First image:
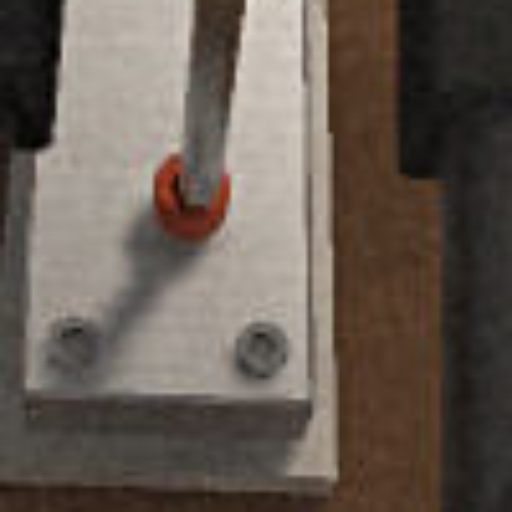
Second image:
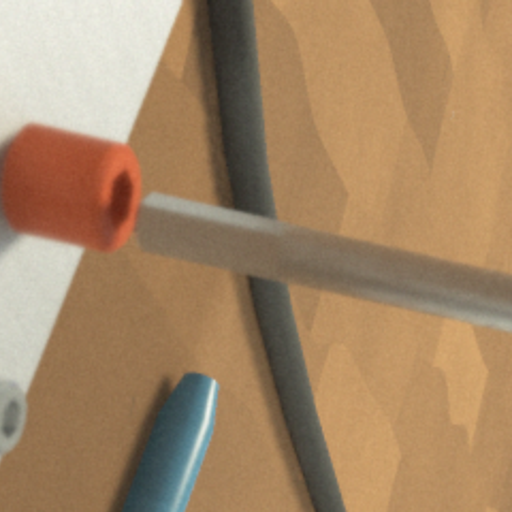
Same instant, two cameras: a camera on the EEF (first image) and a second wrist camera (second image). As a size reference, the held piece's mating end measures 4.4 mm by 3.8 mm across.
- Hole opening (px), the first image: x=192, y=185
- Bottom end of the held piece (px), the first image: x=199, y=189
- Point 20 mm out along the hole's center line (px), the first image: x=198, y=116
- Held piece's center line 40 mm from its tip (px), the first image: x=215, y=37
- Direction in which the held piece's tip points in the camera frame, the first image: [0.05, 0.43, 0.90]
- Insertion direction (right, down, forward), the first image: [0.05, 0.43, 0.90]
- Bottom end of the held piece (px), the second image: x=143, y=220
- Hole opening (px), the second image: x=121, y=199
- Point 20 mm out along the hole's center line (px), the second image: x=404, y=263
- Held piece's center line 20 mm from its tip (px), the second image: x=424, y=283
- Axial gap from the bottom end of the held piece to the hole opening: 1.7 mm
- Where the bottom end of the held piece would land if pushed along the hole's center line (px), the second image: x=119, y=215
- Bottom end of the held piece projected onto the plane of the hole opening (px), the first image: x=198, y=194
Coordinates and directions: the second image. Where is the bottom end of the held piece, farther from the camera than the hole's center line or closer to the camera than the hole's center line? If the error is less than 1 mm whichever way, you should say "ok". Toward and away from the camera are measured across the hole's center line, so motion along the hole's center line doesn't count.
ok
